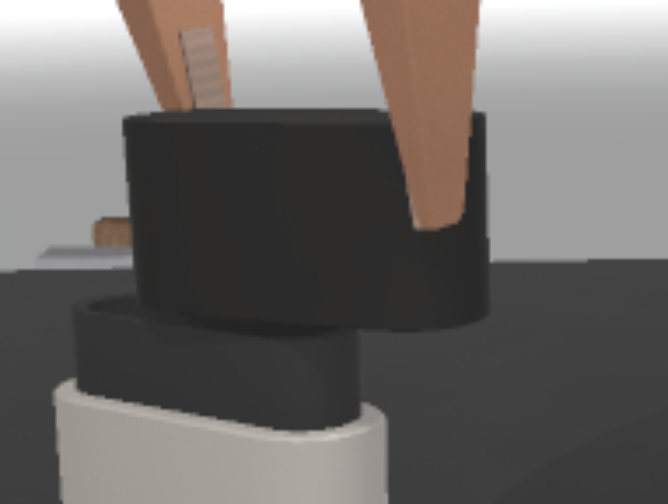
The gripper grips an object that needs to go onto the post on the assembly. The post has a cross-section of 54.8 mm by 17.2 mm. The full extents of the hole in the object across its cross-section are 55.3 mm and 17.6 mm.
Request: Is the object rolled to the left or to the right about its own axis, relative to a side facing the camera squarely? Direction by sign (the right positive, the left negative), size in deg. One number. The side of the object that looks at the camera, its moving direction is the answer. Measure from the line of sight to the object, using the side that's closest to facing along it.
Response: -35

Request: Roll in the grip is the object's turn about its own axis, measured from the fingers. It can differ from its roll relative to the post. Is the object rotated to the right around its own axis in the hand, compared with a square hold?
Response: yes

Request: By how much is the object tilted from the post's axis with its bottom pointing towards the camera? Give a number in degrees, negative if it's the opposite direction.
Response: +1

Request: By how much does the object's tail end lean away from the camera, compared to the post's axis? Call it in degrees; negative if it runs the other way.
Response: +1

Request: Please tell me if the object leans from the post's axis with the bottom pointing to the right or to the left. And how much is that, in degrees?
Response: 1 degree right

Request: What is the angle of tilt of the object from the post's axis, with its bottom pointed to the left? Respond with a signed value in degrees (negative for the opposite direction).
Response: -1

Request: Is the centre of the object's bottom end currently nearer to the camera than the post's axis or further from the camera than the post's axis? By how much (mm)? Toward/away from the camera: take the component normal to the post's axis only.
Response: Unclear from this view: somewhere between 17.0 mm nearer and 5.0 mm nearer. I'd look again from closer, or from another side.

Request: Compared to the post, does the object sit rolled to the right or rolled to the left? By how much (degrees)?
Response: 5 degrees right
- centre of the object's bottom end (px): [307, 308]
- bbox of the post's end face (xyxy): [71, 292, 357, 341]
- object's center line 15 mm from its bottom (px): [302, 209]
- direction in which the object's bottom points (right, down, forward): [0.04, 0.97, 0.26]
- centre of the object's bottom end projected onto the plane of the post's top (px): [308, 328]
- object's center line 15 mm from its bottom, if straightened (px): [304, 209]
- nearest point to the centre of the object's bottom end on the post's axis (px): [208, 295]
